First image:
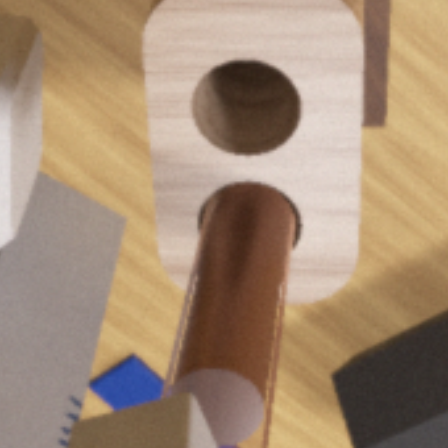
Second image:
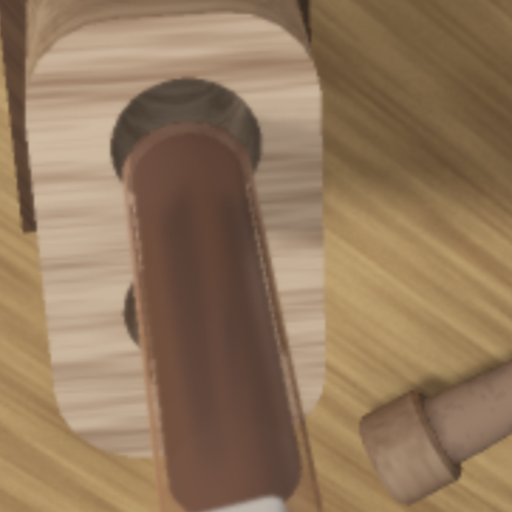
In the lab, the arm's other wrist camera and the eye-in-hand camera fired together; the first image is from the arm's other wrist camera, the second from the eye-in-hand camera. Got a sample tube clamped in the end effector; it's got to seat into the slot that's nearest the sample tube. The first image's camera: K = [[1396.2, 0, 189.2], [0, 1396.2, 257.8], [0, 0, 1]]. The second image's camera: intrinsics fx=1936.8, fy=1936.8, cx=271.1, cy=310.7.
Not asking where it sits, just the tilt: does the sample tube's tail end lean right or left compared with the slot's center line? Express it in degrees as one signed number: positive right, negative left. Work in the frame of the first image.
-2

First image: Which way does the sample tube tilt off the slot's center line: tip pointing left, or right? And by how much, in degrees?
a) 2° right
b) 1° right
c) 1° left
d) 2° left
a

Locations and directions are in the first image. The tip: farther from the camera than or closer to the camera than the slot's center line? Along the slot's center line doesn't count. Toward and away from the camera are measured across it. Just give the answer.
closer

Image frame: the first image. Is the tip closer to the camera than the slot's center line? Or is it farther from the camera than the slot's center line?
closer

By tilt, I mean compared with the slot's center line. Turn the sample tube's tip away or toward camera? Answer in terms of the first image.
toward
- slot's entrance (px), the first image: (249, 225)
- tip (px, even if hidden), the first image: (249, 219)
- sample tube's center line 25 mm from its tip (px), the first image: (234, 303)
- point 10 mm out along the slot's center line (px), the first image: (245, 261)
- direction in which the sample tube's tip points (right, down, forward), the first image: [0.12, -0.50, 0.85]
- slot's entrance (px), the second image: (186, 147)
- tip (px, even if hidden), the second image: (186, 171)
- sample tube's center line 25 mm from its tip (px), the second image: (208, 307)
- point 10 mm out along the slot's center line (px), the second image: (191, 190)
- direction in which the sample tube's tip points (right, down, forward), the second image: [-0.12, -0.60, 0.79]
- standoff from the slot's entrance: 1.6 mm
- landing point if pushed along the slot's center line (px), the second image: (185, 164)
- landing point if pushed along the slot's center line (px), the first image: (250, 214)

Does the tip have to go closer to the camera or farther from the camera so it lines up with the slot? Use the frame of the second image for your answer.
closer

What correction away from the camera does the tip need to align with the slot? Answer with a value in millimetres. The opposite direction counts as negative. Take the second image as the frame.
-2.2
